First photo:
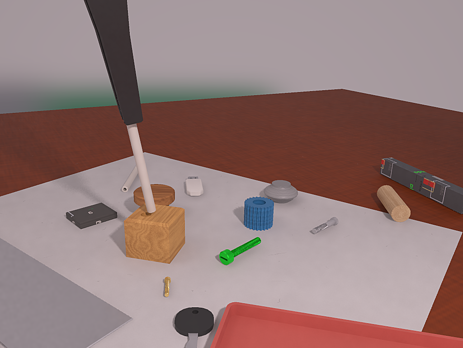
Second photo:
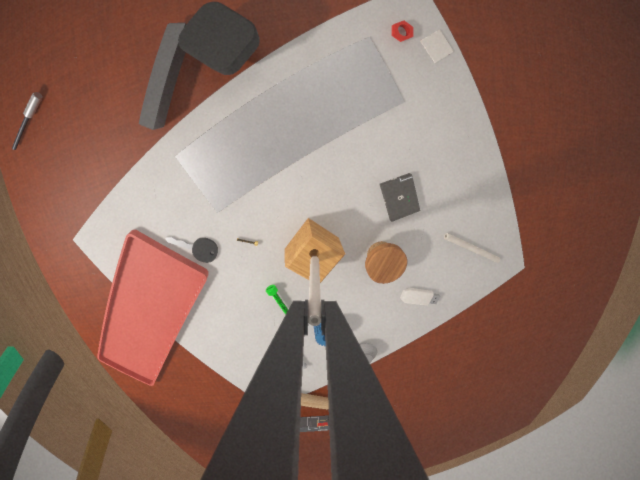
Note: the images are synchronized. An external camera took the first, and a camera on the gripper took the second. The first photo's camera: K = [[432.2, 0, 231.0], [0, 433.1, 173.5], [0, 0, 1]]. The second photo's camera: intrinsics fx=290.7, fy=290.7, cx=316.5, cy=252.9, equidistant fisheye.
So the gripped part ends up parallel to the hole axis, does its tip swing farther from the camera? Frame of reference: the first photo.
No
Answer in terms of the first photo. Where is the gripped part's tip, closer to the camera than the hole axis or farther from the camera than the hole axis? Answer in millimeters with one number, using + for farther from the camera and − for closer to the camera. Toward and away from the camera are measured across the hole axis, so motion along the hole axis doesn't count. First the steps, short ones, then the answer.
The first photo: tip at (151, 210), hole at (146, 214)
The second photo: tip at (314, 260), hole at (314, 253)
Let g be the gap along the axis, d the offset away from the first photo's camera, and s the offset to the right in the first photo
s ≈ 4.5 mm
In the first photo it looks 3.0 mm out along the axis: 0.91 g + 0.41 d = 3.0
In the second photo it looks -0.8 mm across the axis (right is positive): 0.93 d - 0.37 s = -0.8
Solving: g = 2.9 mm, d = 0.9 mm
Answer: 0.9
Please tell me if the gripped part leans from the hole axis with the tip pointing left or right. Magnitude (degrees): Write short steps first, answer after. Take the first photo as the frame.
Tip at (151, 210)
50 mm back along its center line: (138, 154)
If it were straight, that would be at (149, 150)
The difference has a component of 10.7 px left
At about 1.35 px/mm, that's 10.7 / 1.35 = 7.9 mm
Its rear end leans asin(7.9 / 50) = 9° that way, so its tip points right
Answer: Right, 9 degrees
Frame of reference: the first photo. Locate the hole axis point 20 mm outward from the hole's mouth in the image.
(144, 191)
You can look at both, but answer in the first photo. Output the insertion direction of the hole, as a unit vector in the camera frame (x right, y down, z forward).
[-0.02, 0.94, 0.33]
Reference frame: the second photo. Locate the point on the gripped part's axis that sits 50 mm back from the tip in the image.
(314, 286)
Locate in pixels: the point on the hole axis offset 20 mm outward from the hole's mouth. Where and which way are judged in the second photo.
(317, 266)
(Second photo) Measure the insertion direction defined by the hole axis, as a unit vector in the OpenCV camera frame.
[-0.11, -0.48, 0.87]
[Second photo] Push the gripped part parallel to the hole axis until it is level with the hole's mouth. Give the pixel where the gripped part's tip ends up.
(314, 258)
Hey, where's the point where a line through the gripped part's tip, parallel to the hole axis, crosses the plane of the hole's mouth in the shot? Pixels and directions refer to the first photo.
(151, 213)
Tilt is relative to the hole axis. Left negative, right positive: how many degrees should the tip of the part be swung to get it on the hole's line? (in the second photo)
-4°
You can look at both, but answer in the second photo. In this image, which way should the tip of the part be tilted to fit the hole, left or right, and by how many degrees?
Left, 4 degrees
